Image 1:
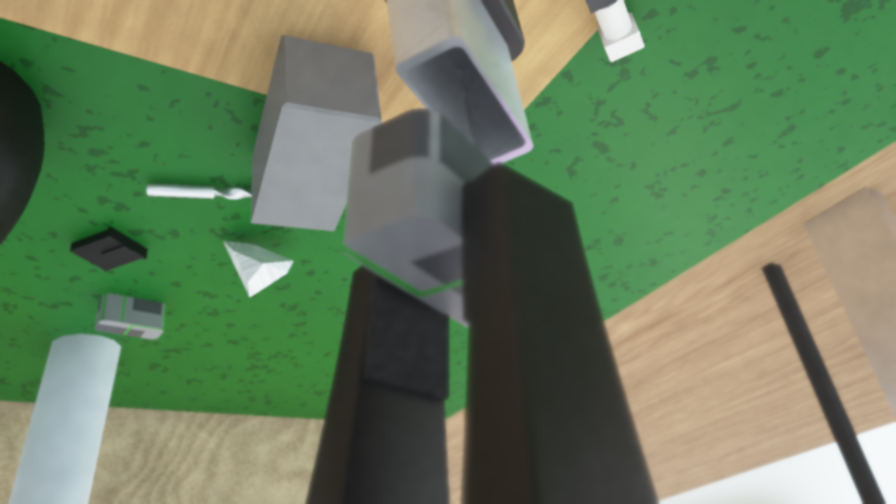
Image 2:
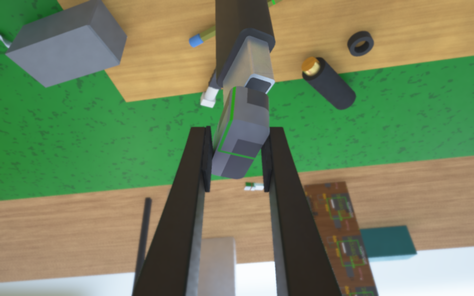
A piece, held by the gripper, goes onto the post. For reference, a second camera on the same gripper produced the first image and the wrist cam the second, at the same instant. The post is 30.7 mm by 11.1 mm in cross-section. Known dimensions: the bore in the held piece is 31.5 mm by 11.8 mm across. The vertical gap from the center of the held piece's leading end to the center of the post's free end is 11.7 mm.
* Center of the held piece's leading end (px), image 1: (454, 182)
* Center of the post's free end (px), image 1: (470, 111)
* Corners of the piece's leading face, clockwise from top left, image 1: (341, 140), (427, 99), (550, 217), (474, 243)
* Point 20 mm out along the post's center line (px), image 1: (490, 214)
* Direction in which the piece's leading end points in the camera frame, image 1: [0.00, -0.87, 0.49]
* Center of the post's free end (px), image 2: (247, 101)
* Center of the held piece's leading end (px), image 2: (238, 120)
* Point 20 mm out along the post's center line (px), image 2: (251, 138)
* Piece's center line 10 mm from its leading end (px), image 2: (237, 138)
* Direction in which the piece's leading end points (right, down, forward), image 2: [0.06, -0.78, 0.62]
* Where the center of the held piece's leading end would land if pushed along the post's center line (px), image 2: (237, 99)
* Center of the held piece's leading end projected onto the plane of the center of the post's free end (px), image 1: (444, 124)

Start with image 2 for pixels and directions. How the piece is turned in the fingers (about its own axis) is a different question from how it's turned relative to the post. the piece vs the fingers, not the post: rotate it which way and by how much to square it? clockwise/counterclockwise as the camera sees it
counterclockwise, 16°

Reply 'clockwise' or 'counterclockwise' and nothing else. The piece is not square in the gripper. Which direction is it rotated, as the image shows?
clockwise

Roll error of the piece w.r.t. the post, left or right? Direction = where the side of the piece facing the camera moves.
Left

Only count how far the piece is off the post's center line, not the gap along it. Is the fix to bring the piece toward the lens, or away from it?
Away from the lens, 2 mm.

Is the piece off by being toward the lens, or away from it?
Toward the lens, 2 mm.

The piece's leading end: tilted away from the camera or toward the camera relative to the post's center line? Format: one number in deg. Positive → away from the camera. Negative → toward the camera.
+6

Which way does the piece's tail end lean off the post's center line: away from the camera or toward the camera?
Toward

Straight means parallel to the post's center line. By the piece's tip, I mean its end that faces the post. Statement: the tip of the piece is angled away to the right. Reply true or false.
true
